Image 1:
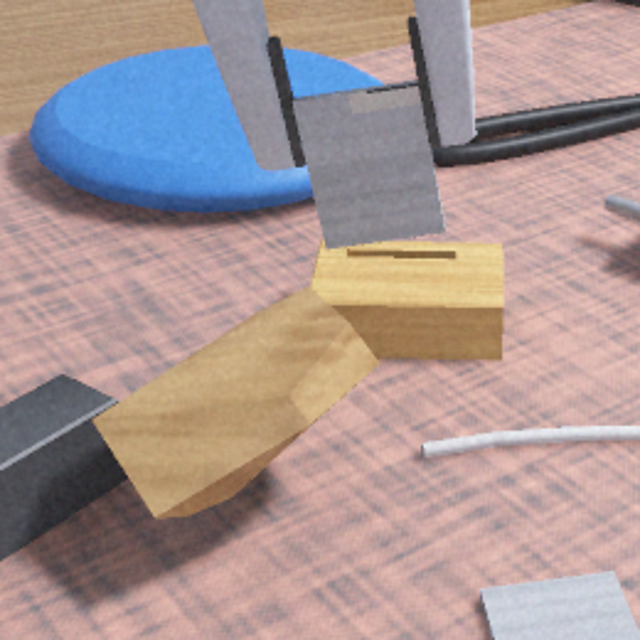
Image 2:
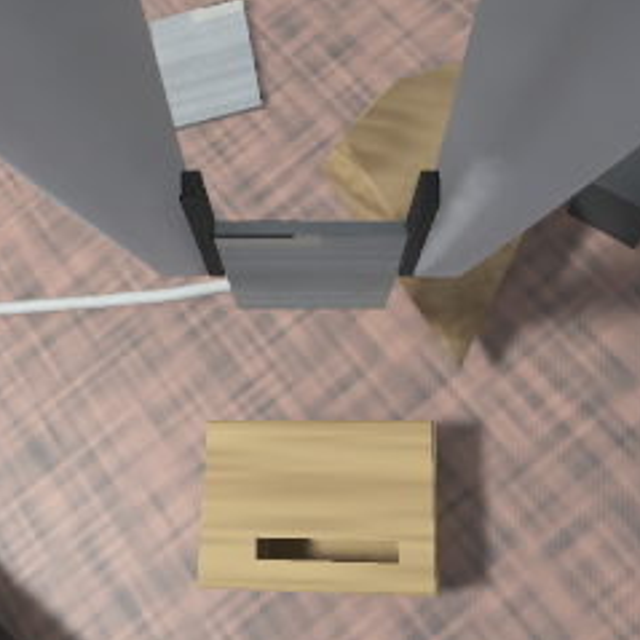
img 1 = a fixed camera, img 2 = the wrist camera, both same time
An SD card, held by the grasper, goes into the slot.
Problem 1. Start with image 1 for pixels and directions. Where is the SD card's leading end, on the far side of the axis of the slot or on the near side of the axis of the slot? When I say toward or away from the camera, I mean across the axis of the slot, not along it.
near side

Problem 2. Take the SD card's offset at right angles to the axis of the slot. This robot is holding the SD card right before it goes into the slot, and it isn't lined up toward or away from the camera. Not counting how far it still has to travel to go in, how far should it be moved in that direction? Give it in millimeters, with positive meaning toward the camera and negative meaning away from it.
-38.4 mm

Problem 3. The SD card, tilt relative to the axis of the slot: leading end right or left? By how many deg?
right, 10.0 deg

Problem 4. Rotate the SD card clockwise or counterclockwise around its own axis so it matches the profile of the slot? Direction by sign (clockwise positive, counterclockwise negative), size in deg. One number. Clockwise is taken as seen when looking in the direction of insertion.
+1.4

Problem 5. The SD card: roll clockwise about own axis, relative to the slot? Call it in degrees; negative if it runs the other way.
-1.4

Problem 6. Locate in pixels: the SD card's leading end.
[386, 239]

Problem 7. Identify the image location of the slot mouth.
[401, 254]

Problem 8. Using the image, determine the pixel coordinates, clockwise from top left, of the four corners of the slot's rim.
[346, 249], [457, 251], [456, 259], [345, 256]

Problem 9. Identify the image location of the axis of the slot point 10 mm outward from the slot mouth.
[401, 215]

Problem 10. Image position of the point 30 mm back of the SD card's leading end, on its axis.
[357, 100]

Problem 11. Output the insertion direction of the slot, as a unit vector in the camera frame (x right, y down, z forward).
[-0.05, 0.89, 0.45]

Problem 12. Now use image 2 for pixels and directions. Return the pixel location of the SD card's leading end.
[311, 303]

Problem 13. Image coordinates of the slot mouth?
[325, 550]

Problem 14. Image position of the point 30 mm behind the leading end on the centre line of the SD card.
[310, 234]

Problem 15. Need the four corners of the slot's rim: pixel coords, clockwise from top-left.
[256, 537], [398, 541], [398, 563], [255, 559]

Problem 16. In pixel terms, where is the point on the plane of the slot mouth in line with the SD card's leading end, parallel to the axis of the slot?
[333, 339]

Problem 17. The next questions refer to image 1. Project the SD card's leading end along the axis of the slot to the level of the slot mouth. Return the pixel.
[387, 341]

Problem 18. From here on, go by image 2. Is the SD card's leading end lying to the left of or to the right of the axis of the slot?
right

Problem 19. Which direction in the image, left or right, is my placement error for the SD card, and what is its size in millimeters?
Right, 1.7 mm

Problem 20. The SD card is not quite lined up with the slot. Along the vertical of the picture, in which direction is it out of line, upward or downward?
Upward

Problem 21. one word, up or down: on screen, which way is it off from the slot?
up
